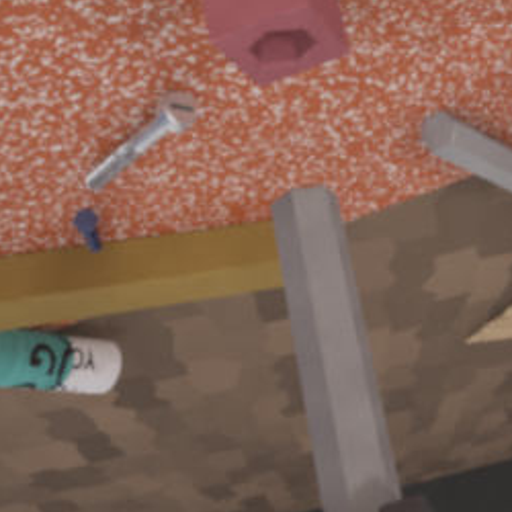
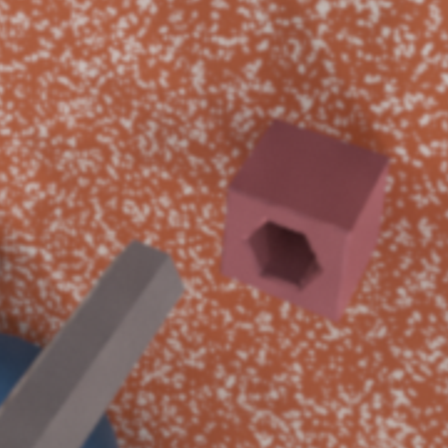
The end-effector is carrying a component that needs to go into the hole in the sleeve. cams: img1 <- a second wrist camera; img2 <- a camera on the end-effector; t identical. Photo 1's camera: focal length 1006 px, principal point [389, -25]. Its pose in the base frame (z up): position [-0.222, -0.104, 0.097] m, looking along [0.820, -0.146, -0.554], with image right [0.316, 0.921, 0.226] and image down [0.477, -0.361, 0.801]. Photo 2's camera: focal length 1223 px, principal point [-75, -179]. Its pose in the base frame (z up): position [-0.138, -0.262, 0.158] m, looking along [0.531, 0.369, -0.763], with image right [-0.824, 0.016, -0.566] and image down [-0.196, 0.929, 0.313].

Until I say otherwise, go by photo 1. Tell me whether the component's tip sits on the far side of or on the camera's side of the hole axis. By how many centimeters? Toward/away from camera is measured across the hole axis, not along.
1.3 cm to the far side
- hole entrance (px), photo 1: [283, 49]
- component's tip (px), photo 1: [303, 198]
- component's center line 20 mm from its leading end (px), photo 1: [329, 333]
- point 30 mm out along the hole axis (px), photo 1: [321, 242]
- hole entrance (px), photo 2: [281, 255]
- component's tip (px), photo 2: [150, 271]
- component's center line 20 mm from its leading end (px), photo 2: [78, 372]
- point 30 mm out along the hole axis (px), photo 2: [195, 402]
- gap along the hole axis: 1.8 cm
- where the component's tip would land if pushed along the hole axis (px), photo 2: [205, 194]
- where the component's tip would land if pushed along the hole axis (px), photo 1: [282, 91]
